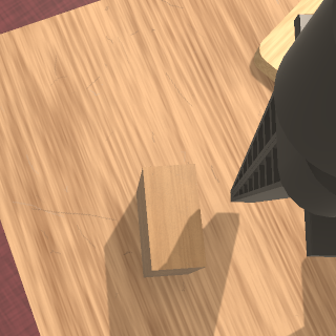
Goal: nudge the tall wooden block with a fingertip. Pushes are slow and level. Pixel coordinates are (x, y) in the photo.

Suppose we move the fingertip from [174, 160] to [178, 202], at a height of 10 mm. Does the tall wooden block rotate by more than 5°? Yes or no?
Yes

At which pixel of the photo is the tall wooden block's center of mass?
[167, 225]

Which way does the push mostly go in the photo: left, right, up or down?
down
